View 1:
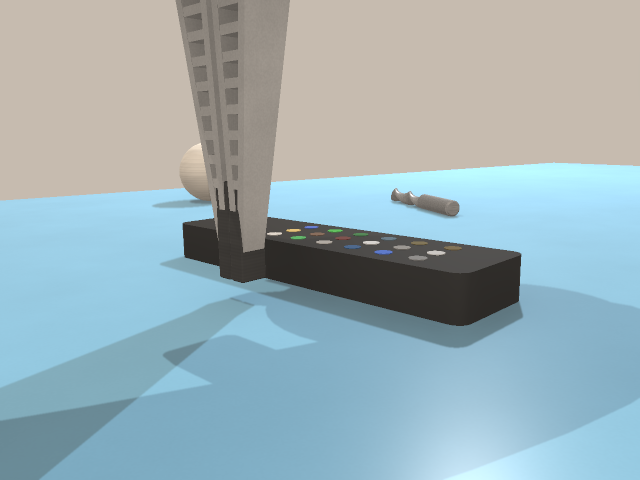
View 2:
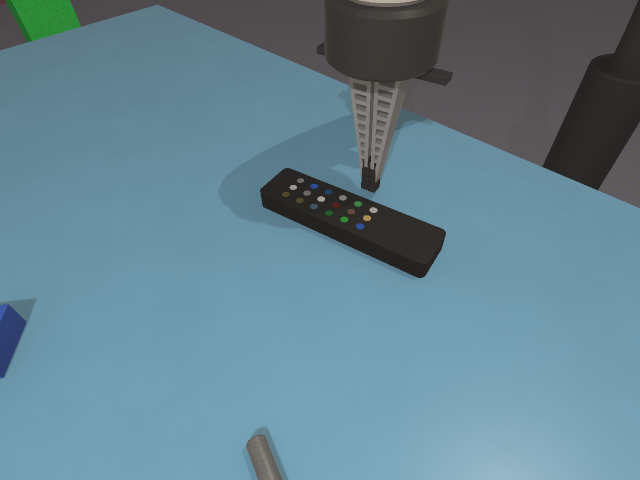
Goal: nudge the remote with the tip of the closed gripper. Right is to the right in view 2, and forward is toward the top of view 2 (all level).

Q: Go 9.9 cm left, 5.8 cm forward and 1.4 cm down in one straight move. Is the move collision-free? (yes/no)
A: no
